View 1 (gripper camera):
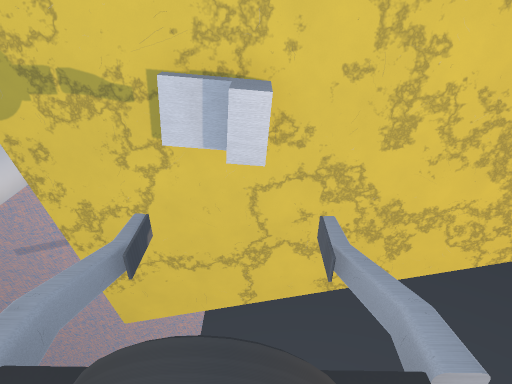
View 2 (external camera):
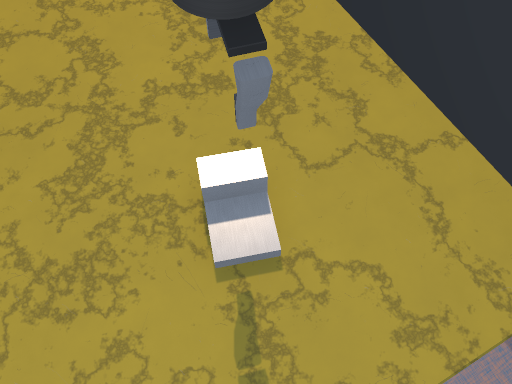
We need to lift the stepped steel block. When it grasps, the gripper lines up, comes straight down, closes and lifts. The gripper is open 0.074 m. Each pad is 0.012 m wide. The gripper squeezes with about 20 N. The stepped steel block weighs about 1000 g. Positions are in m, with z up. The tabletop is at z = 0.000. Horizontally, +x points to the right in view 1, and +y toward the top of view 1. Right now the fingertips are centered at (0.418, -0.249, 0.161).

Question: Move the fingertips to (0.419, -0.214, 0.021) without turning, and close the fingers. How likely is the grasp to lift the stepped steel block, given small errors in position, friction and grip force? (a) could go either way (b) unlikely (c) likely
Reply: a

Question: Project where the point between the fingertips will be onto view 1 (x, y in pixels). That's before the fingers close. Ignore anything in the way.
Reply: (246, 83)
